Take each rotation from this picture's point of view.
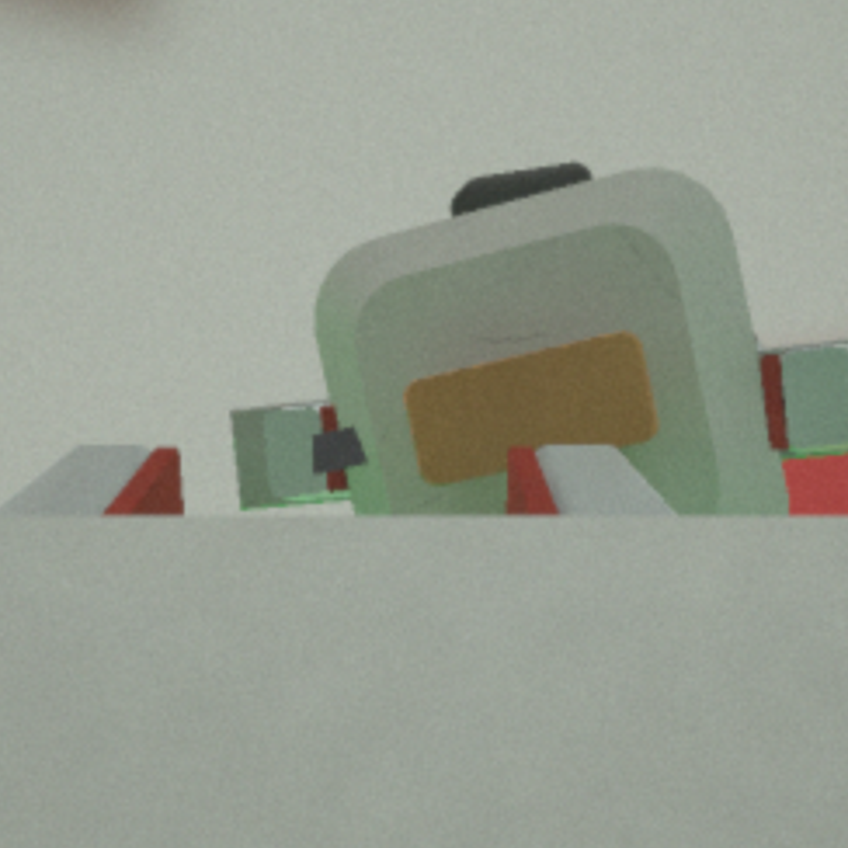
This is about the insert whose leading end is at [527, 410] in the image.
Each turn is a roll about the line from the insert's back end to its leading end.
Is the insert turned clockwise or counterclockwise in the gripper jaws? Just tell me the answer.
Counterclockwise

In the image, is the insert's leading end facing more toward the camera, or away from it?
Toward
